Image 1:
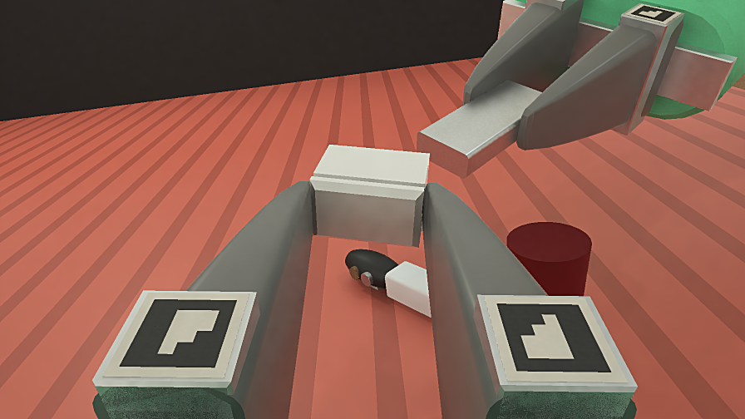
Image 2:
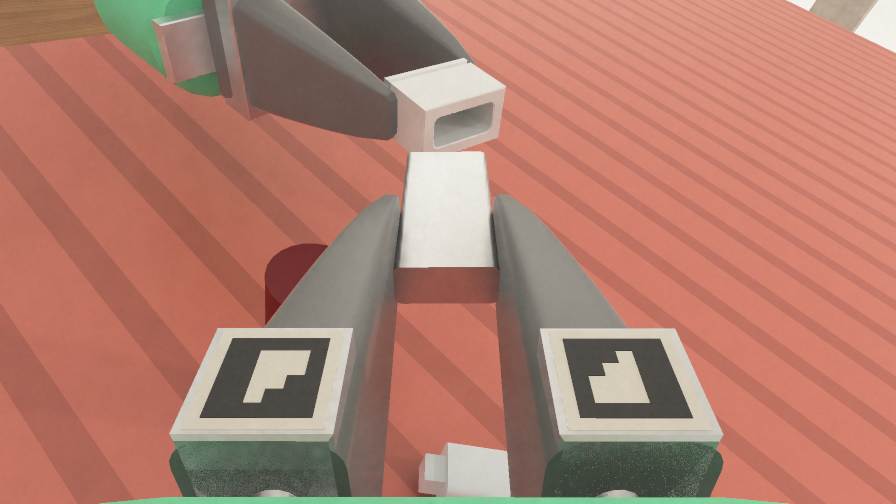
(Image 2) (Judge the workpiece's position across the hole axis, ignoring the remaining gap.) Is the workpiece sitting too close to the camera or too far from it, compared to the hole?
Too close
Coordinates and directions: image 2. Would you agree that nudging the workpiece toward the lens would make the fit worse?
Yes
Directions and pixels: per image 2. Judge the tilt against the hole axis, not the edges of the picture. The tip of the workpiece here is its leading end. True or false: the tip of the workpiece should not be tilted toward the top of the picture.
True
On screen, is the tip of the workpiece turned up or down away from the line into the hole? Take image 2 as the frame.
up
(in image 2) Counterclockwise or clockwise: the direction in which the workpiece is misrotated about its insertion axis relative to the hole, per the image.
counterclockwise
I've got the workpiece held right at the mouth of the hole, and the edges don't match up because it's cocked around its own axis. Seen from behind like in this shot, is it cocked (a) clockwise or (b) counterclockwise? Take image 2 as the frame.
b
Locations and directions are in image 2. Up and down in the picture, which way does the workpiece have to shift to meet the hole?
Up
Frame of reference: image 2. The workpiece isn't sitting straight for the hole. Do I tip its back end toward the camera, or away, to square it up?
Away
